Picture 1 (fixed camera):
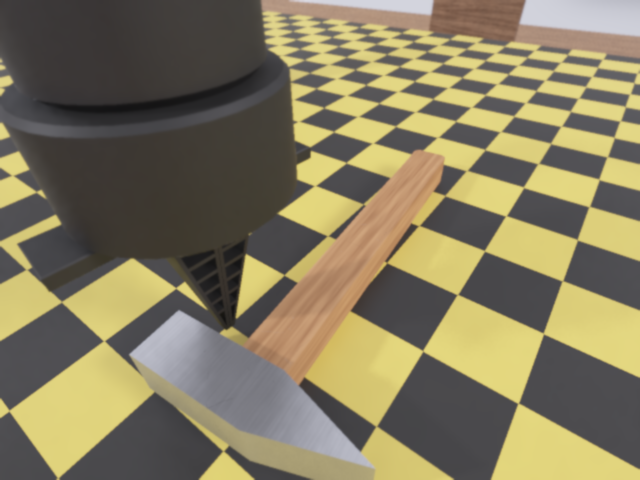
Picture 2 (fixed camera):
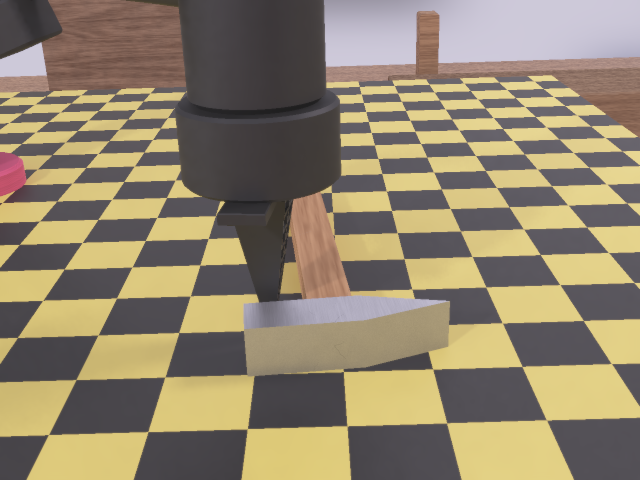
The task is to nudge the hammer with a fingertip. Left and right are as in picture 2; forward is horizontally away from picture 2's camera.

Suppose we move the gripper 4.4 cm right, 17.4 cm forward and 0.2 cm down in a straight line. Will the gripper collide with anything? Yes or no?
Yes
